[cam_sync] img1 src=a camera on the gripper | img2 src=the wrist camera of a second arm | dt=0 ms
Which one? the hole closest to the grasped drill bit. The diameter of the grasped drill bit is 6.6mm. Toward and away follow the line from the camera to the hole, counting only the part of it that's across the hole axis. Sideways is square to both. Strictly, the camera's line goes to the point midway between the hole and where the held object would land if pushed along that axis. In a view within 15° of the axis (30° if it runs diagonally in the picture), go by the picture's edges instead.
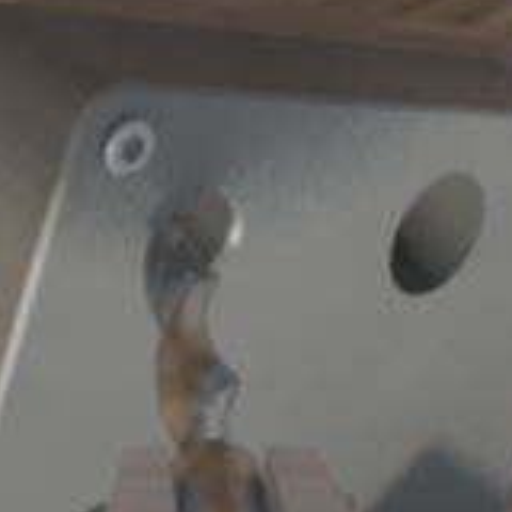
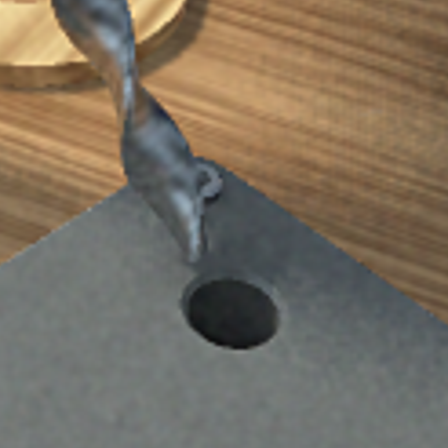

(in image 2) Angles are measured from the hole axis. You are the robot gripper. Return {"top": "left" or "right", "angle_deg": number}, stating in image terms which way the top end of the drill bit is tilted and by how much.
{"top": "left", "angle_deg": 31}
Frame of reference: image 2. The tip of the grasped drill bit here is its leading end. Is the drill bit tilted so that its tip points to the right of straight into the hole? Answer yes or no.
yes
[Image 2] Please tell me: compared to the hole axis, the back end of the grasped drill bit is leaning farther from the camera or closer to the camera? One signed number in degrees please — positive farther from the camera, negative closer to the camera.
16
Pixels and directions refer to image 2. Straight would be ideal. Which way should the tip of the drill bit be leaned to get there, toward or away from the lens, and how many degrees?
Away from the lens, 16°
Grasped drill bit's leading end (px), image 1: (176, 247)
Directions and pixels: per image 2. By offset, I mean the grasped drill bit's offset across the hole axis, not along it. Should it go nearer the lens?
Yes
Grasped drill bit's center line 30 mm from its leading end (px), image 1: (206, 437)
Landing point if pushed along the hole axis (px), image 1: (155, 232)
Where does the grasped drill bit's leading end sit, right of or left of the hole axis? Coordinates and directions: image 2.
Left
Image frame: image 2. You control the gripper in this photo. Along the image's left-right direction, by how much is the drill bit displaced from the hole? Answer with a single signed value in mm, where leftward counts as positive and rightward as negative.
+5.0 mm
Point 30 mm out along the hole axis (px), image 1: (437, 401)
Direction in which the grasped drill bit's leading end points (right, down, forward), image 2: [0.39, 0.86, 0.33]
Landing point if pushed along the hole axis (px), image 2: (189, 268)
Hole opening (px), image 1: (202, 236)
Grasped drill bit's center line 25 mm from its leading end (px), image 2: (93, 13)
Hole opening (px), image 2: (234, 308)
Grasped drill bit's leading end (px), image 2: (194, 245)
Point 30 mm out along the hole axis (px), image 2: (289, 64)
